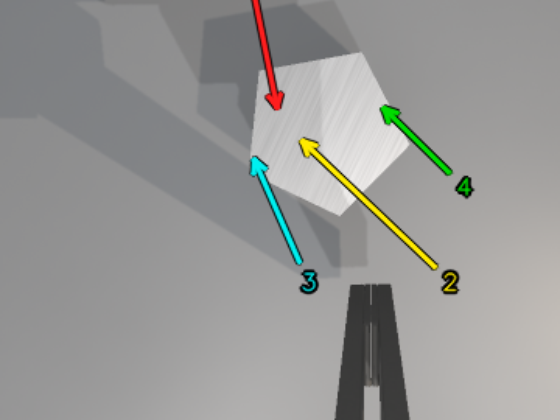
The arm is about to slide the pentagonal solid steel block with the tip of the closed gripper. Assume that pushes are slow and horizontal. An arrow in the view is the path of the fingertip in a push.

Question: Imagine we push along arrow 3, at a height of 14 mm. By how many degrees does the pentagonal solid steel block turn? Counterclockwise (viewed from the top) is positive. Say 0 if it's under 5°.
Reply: -28
